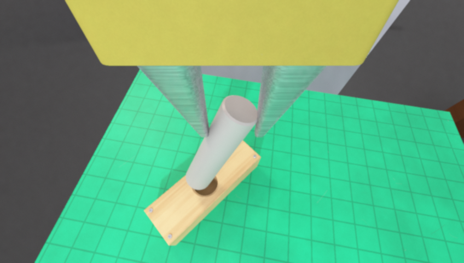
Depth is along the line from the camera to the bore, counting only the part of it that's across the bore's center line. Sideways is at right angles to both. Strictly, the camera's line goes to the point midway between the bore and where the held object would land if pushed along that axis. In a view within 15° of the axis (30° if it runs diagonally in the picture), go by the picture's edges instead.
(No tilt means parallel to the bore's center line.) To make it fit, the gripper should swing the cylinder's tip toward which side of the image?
Right
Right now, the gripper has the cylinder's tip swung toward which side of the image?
Left
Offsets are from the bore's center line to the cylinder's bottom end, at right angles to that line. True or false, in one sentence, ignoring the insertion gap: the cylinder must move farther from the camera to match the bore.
False, it must not move farther from the camera.
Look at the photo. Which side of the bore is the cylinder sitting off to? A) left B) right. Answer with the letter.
A
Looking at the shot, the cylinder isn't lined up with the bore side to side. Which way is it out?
Left
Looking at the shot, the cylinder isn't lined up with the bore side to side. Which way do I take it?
Right
